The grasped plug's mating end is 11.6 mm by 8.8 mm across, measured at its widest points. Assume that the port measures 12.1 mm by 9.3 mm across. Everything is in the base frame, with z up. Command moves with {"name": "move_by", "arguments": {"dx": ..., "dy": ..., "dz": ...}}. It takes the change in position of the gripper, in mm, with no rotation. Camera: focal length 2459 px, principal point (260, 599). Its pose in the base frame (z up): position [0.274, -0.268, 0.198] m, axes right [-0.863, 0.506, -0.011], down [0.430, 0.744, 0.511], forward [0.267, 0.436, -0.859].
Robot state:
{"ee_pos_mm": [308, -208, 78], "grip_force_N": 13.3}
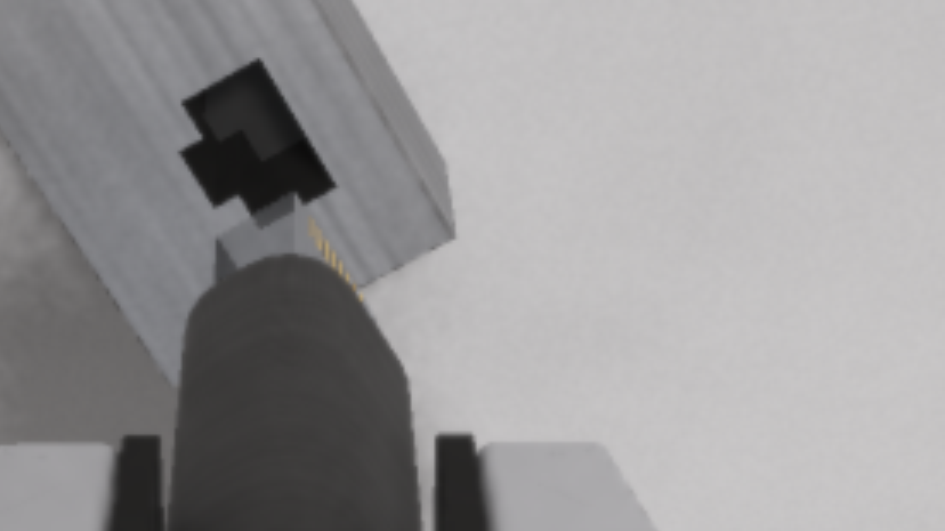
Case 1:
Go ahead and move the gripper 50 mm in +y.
{"name": "move_by", "arguments": {"dx": 0, "dy": 50, "dz": 0}}
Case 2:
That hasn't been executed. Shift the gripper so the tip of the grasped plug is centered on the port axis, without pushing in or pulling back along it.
{"name": "move_by", "arguments": {"dx": 0, "dy": -5, "dz": 0}}
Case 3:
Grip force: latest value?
13.3 N
